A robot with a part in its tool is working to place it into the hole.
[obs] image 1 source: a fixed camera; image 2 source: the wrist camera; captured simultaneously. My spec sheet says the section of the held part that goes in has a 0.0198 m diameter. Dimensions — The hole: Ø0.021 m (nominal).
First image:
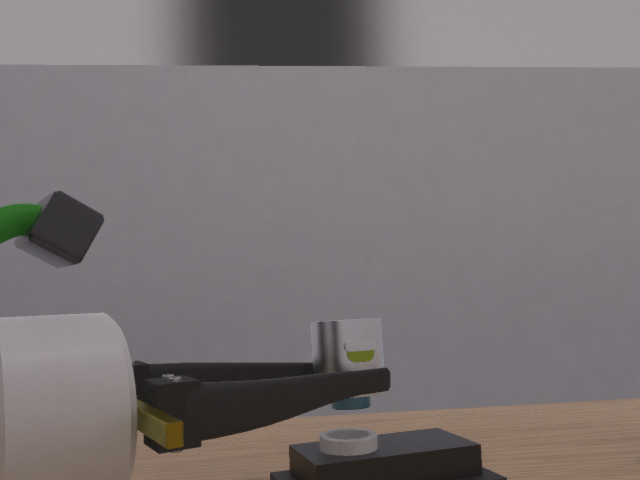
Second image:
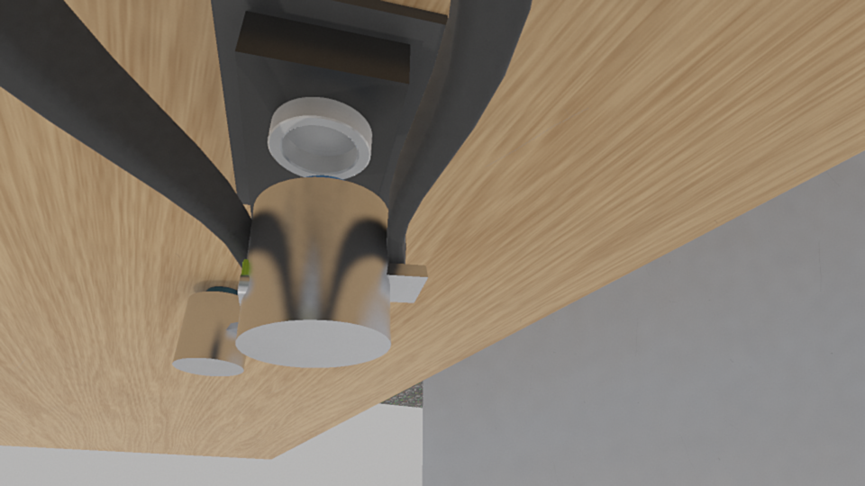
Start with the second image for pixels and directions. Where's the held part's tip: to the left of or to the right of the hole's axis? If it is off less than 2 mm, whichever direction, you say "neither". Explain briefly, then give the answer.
Tip at (324, 195), hole at (319, 151)
Gap along the axis ≈ 12.3 mm
Pushed straight in, it lands at (328, 160)
Its miss has a component of 9.4 px to the right
Scale that way ≈ 3.59 px/mm
Offset = 9.4 / 3.59 = 2.6 mm
Answer: right
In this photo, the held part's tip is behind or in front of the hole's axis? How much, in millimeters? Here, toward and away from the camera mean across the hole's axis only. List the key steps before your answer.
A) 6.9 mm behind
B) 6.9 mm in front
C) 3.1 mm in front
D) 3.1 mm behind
The second image: tip at (324, 195), hole at (319, 151)
The first image: tip at (351, 407), hole at (348, 434)
Let g be the gap along the axis, d the offset away from the second image's camera, and s the offset to the right in the second image
s ≈ 2.6 mm
In the second image it looks 11.6 mm out along the axis: 0.79 g + 0.62 d - 0.01 s = 11.6
In the first image it looks 2.0 mm across the axis (right is positive): 0.94 d - 0.35 s = 2.0
Solving: g = 12.3 mm, d = 3.1 mm
Answer: D
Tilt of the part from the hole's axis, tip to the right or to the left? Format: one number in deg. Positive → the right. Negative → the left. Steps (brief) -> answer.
Tip at (324, 195)
30 mm back along its center line: (318, 294)
If it were straight, that would be at (312, 294)
The difference has a component of 6.3 px to the right
At about 4.09 px/mm, that's 6.3 / 4.09 = 1.5 mm
Its rear end leans asin(1.5 / 30) = 3° that way, so its tip points to the left
Answer: -3
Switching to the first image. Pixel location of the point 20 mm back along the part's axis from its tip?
(348, 366)
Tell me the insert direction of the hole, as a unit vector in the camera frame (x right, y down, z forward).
[0.03, 1.00, -0.06]
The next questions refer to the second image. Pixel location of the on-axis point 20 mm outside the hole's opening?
(312, 211)
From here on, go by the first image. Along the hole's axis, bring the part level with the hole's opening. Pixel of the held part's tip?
(352, 432)
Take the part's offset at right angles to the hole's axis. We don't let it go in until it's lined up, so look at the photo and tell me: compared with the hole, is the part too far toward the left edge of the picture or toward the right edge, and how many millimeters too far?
Toward the right edge, 2.0 mm
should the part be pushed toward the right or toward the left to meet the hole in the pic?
toward the left
